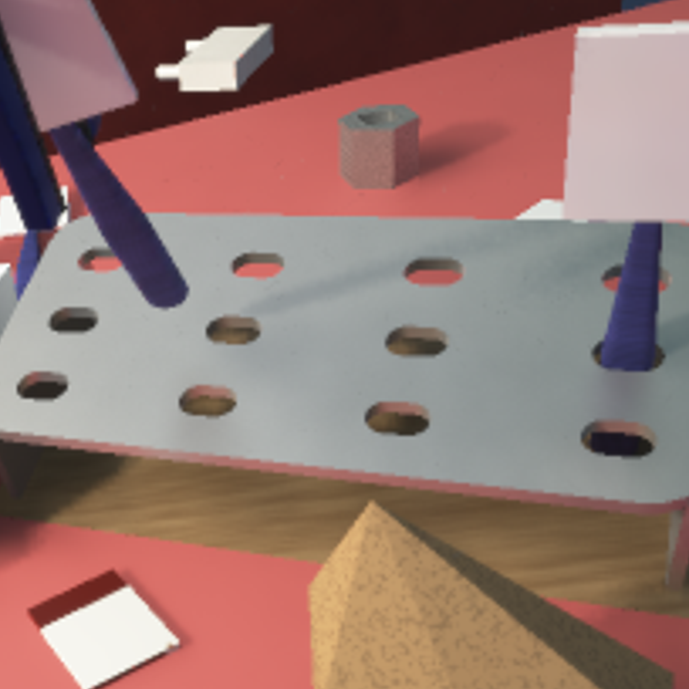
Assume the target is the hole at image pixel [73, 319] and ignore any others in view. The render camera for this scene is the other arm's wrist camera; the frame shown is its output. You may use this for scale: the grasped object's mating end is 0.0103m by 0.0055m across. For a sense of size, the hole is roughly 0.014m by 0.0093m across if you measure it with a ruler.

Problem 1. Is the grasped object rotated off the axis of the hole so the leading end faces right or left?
Right

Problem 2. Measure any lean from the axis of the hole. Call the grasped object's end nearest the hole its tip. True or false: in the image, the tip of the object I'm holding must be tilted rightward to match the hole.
False

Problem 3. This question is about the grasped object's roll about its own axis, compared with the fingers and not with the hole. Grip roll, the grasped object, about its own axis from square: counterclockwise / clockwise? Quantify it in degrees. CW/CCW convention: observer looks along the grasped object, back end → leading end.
Can't tell exactly from this view: probably between 7 deg counterclockwise and 37 deg counterclockwise. A closer look or another angle would help.

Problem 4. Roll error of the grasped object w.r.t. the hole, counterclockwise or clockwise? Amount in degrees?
Can't tell exactly from this view: probably between 3 deg clockwise and 28 deg counterclockwise. I'd look again from closer, or from another side.

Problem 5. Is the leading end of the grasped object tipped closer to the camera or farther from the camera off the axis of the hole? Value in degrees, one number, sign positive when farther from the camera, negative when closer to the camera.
17

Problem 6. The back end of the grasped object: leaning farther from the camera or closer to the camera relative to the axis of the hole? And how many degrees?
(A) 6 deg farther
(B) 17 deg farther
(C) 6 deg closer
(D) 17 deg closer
D

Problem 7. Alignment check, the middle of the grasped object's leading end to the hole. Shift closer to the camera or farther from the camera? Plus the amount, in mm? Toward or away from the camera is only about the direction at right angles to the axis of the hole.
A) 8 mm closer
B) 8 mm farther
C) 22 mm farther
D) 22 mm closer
C

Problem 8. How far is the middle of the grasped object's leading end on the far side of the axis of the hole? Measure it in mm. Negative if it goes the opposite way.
-22
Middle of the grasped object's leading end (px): (172, 301)
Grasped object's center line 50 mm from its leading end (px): (100, 188)
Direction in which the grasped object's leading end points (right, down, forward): [0.35, 0.30, 0.89]
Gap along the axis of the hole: 15 mm
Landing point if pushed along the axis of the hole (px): (184, 344)
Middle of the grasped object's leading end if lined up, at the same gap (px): (57, 278)
